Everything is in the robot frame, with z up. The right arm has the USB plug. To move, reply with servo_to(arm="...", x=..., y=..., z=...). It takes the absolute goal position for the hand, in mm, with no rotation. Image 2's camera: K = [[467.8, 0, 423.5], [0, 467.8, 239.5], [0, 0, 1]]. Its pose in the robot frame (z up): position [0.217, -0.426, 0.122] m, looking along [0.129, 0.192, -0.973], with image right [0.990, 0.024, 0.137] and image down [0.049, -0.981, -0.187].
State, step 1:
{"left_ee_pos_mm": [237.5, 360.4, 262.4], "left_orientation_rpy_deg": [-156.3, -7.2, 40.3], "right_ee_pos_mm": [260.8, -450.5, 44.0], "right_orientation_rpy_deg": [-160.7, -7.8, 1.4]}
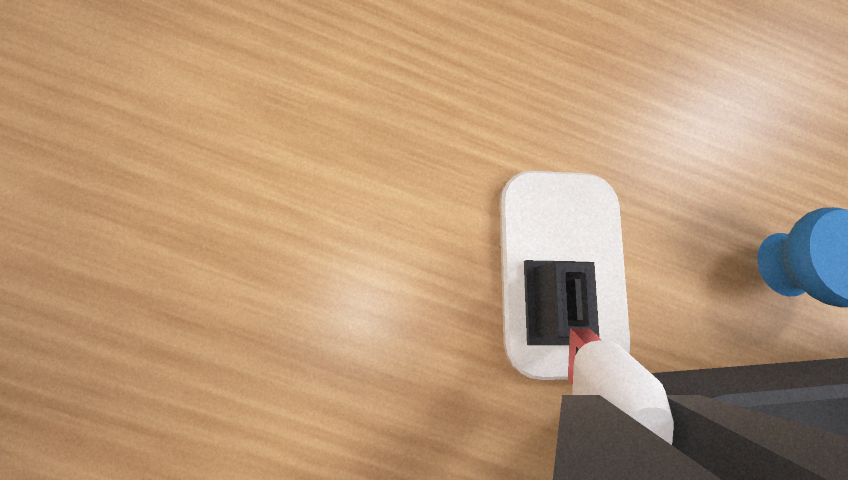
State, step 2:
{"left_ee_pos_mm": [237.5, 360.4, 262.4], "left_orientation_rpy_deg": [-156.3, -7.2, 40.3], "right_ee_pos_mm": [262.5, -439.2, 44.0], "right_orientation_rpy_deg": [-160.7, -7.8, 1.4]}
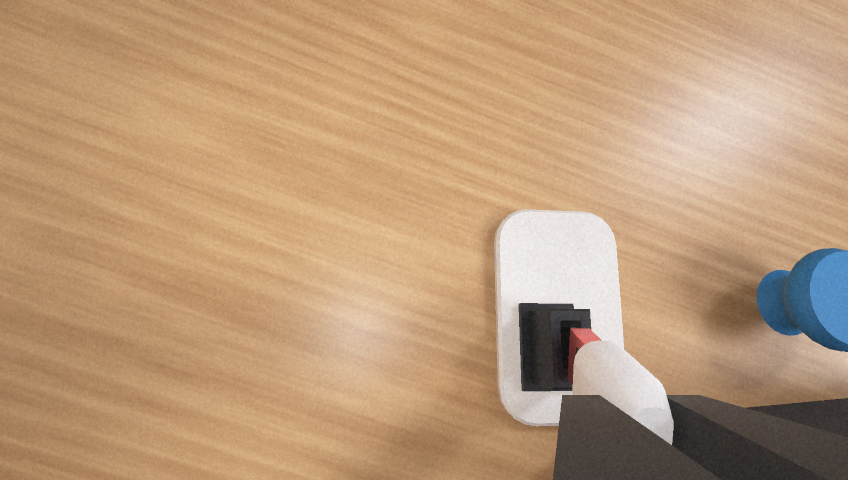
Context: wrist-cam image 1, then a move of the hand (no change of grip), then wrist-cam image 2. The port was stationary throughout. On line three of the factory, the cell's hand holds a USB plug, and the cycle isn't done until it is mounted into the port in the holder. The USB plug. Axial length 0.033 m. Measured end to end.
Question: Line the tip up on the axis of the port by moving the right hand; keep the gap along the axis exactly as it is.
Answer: servo_to(arm="right", x=262.1, y=-438.1, z=44.0)
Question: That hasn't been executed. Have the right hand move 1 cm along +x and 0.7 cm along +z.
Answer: servo_to(arm="right", x=272.5, y=-439.2, z=51.0)
